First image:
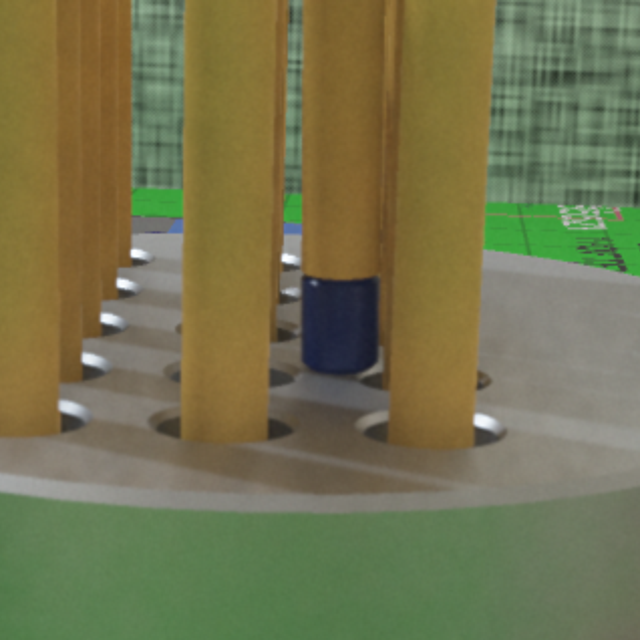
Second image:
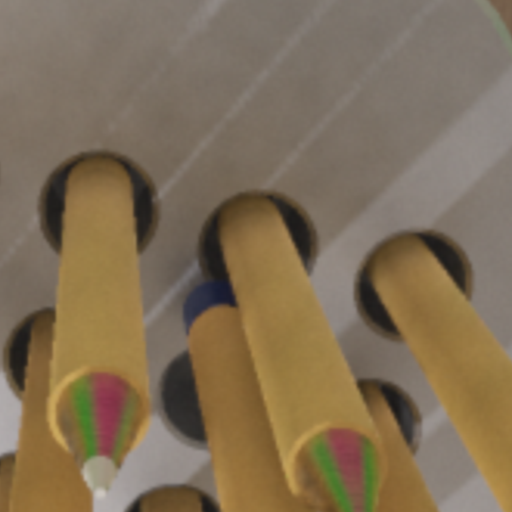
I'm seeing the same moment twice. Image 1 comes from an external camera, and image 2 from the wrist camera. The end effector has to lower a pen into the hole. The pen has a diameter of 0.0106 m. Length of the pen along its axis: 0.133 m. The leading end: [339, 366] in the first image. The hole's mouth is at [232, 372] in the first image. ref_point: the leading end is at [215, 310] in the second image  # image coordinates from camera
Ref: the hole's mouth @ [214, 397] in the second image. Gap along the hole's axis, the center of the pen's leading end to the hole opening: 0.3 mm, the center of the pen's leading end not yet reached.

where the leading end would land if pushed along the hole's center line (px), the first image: [339, 368]
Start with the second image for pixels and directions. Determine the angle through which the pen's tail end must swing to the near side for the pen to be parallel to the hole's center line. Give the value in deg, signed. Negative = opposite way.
1.5
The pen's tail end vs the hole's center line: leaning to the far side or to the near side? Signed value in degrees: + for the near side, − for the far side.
-1.5
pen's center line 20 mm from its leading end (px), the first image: [341, 220]
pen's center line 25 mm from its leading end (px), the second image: [230, 368]
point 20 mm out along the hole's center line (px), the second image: [223, 445]
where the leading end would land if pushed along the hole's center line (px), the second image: [215, 309]
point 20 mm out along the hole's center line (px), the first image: [235, 223]
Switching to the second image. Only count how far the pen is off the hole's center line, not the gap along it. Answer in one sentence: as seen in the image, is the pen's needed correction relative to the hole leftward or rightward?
Its needed correction is leftward.
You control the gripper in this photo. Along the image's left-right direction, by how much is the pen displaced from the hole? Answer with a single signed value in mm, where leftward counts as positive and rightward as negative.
-3.1 mm
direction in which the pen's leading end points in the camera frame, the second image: [-0.01, -0.40, 0.92]
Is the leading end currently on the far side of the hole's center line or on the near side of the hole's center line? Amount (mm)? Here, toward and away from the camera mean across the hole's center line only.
14.4 mm to the near side
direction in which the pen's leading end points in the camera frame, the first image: [-0.02, 0.95, 0.31]
